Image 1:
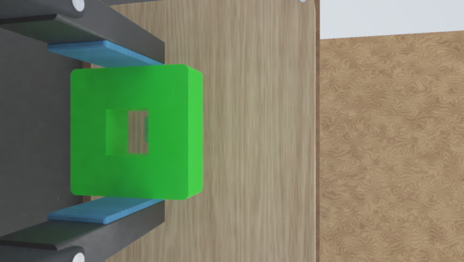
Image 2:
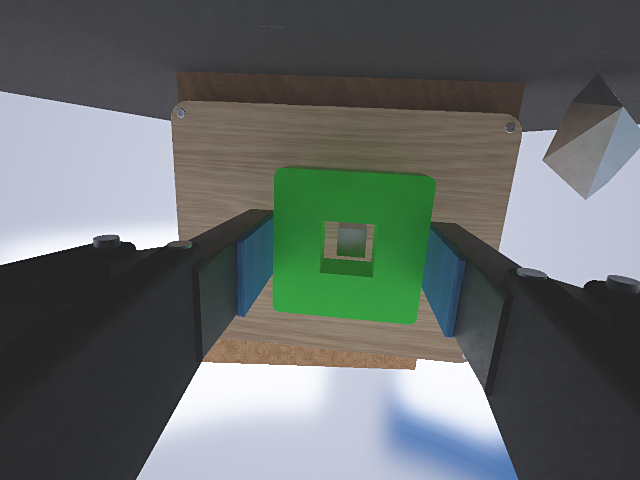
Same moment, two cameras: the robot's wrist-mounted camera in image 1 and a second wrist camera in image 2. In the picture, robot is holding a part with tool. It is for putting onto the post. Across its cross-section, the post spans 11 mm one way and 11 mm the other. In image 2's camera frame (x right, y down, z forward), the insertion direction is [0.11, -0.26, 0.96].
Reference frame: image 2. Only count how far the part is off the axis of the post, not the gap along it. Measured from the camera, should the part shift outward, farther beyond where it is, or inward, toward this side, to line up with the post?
Outward

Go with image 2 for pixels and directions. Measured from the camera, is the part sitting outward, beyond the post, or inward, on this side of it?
Inward
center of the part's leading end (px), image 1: [147, 132]
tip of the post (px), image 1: [156, 129]
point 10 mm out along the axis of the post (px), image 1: [144, 129]
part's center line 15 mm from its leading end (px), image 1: [128, 132]
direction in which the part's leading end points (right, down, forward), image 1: [0.25, 0.00, 0.97]
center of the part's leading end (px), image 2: [348, 236]
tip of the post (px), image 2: [351, 243]
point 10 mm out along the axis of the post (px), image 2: [351, 250]
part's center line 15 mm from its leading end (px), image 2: [348, 248]
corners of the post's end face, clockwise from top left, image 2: [338, 228], [367, 230], [364, 257], [336, 255]
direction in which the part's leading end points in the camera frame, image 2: [0.11, -0.26, 0.96]
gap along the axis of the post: 2.3 mm
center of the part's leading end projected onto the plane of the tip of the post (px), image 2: [349, 235]
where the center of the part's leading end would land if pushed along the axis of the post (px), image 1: [149, 132]
